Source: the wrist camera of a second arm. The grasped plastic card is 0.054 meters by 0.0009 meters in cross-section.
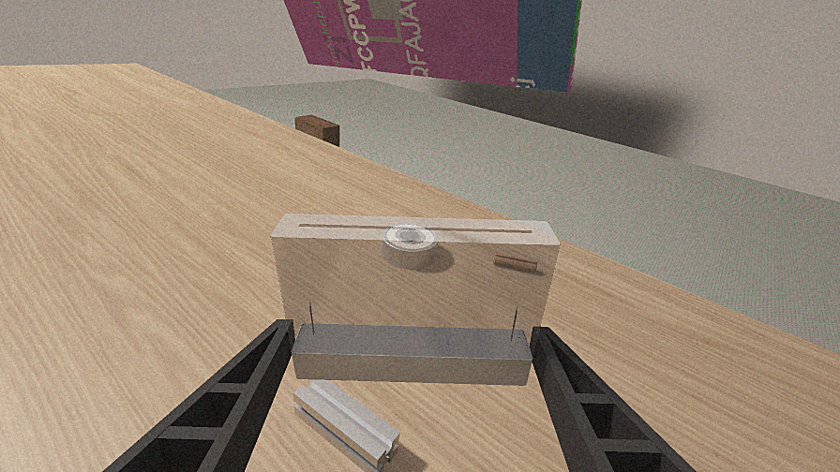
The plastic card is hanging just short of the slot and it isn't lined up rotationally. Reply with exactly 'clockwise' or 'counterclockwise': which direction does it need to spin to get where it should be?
counterclockwise

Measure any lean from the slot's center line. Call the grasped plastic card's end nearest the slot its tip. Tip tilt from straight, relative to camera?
18.8° away from the camera.

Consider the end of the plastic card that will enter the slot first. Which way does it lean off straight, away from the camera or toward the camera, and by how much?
Away from the camera, 18.8°

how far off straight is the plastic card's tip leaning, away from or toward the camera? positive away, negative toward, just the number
+18.8°

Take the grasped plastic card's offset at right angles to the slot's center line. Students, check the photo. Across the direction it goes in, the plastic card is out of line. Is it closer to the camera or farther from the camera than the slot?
Closer

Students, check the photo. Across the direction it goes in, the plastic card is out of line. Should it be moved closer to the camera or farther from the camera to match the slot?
Farther

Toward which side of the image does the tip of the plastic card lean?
Right

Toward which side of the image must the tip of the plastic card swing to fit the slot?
Left
